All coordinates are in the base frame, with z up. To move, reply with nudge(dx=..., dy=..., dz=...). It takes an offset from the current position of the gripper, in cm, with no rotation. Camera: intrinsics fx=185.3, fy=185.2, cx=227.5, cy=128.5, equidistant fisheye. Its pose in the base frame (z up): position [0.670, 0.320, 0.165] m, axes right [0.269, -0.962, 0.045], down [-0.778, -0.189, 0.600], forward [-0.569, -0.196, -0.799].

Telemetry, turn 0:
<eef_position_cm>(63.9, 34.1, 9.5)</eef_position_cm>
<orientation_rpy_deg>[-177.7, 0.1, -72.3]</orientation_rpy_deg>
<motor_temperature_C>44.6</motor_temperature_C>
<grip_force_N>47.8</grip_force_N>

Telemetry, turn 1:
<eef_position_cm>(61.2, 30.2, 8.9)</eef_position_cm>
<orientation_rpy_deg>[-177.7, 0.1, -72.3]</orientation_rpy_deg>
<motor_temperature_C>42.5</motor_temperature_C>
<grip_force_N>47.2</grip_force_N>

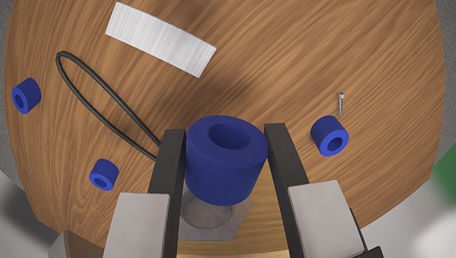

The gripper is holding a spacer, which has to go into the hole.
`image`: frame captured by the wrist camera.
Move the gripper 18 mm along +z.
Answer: nudge(dx=0.0, dy=0.0, dz=1.8)
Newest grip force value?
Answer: 47.2 N
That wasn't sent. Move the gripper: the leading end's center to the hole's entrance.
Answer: nudge(dx=-4.1, dy=0.0, dz=-0.6)
